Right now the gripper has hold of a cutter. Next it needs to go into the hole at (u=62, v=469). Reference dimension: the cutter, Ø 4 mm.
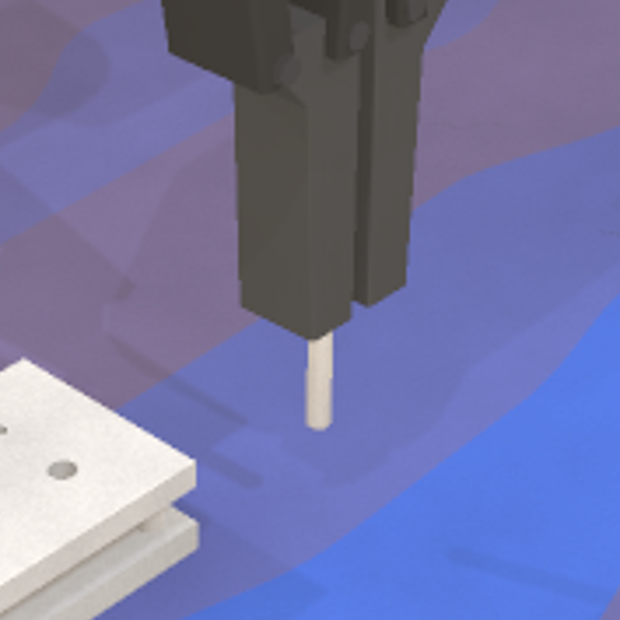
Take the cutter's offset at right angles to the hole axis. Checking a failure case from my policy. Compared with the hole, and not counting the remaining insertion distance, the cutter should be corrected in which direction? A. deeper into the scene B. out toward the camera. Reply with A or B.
B
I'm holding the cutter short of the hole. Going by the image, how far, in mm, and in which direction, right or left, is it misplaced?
41.6 mm, right
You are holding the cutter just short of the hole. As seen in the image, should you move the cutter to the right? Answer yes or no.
No
